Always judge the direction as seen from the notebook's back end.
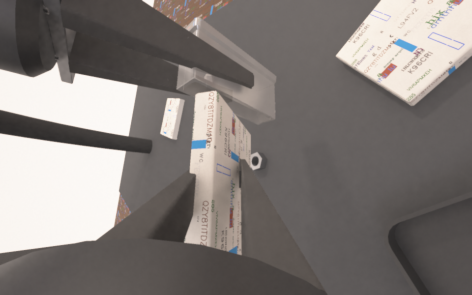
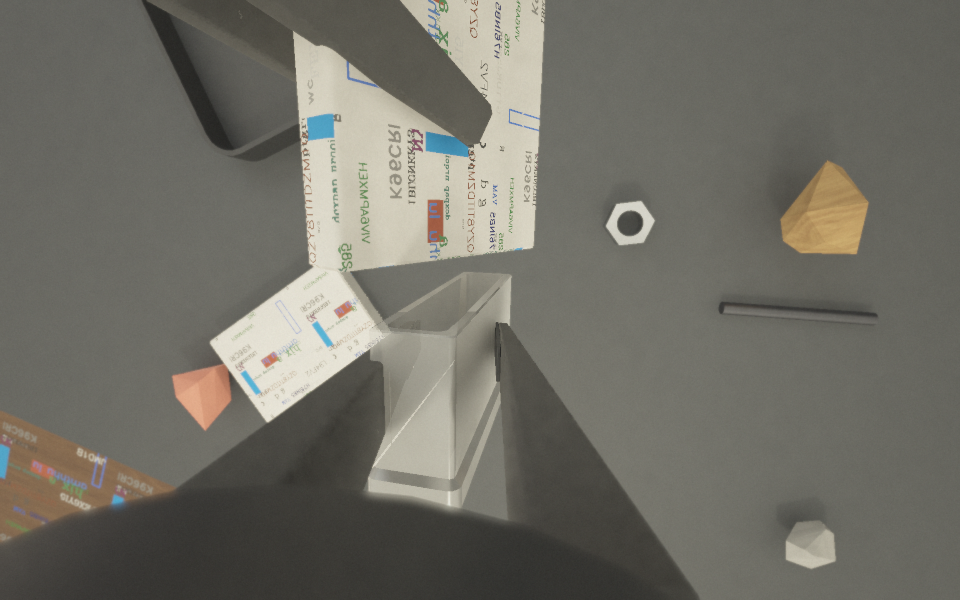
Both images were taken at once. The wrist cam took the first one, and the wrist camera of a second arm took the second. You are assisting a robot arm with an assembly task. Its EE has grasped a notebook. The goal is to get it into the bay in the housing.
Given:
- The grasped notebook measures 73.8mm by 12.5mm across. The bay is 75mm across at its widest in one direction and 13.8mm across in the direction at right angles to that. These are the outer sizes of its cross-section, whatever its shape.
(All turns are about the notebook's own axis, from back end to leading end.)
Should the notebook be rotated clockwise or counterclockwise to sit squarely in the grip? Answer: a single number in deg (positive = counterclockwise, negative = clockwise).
-17
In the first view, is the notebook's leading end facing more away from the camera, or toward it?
Away
